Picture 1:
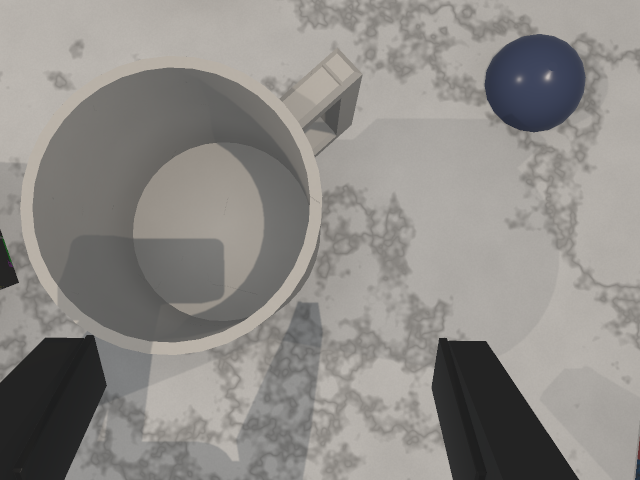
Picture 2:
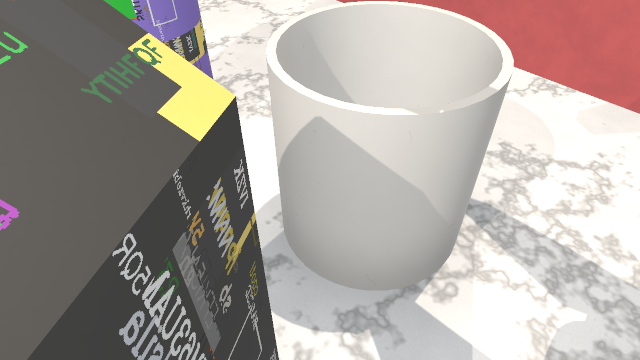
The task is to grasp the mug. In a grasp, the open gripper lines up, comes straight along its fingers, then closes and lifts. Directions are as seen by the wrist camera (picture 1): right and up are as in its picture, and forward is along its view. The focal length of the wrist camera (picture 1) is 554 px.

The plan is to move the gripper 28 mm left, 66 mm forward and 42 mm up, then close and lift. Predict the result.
A finger hits the mug on the way in.

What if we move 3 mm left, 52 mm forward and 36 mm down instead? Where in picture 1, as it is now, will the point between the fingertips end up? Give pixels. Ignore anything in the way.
[273, 442]

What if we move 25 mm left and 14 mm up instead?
[148, 291]

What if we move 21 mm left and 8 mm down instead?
[168, 398]

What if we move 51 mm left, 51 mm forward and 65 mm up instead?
[113, 105]
